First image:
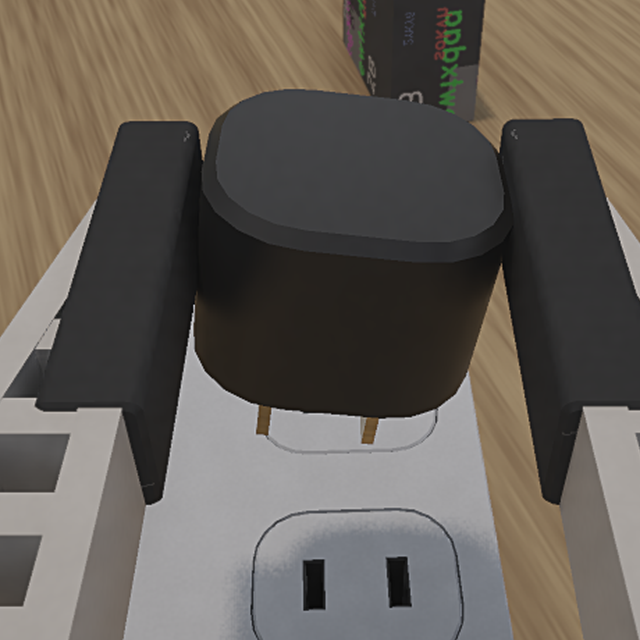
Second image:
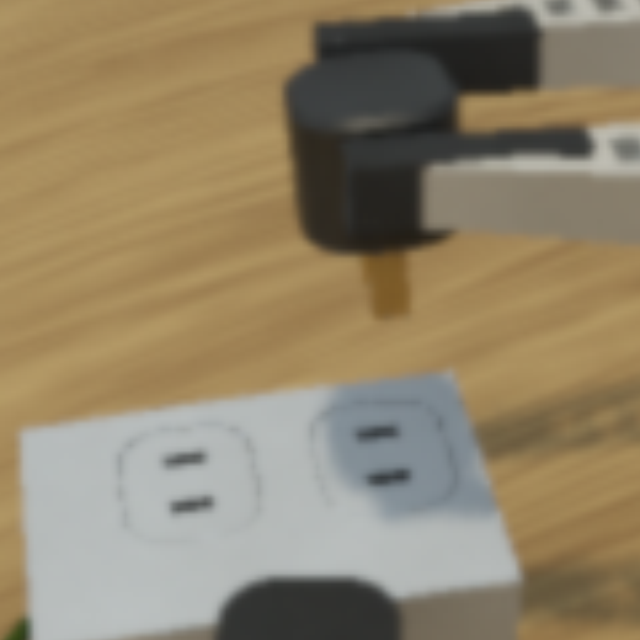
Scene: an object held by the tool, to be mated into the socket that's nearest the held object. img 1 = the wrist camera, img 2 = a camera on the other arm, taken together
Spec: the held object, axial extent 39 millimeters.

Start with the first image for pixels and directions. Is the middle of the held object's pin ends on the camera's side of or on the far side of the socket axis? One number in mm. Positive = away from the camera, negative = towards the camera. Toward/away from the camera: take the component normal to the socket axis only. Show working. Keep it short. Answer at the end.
The first image: bottom at (314, 421), socket at (356, 583)
The second image: bottom at (386, 299), socket at (382, 455)
Let g be the gap along the axis, d the offset away from the first image's camera, and s the offset to the right in the first image
s ≈ -5.1 mm
In the first image it looks 18.6 mm out along the axis: 0.48 g + 0.88 d + 0.03 s = 18.6
In the second image it looks 26.4 mm out along the axis: 0.75 g - 0.1 d + 0.66 s = 26.4
Solving: g = 39.6 mm, d = -0.3 mm
Answer: -0.3
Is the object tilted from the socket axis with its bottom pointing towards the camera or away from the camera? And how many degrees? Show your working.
If it were straight, the object would be seen about 37° from end-on
It's seen about 40° from end-on
Its top leans 40 - 37 = 3° away from the camera, so its bottom points towards the camera
Answer: Towards, 3°
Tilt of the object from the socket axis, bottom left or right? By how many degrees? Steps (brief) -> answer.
Bottom at (314, 421)
30 mm back along its center line: (347, 233)
If it were straight, that would be at (306, 239)
The difference has a component of 41.3 px right
At about 9.71 px/mm, that's 41.3 / 9.71 = 4.3 mm
Its top leans asin(4.3 / 30) = 8° that way, so its bottom points left
Answer: Left, 8°
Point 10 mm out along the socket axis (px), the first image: (356, 547)
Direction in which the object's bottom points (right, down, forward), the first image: [-0.13, 0.77, 0.62]
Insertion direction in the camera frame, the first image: [0.01, 0.75, 0.66]
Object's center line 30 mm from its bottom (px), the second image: (373, 137)
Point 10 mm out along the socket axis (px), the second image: (382, 414)
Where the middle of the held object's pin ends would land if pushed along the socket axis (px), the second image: (388, 473)
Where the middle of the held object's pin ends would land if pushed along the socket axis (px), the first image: (322, 585)
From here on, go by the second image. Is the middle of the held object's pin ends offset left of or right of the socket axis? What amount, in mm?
Right, 1.1 mm
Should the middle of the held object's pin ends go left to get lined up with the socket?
Yes
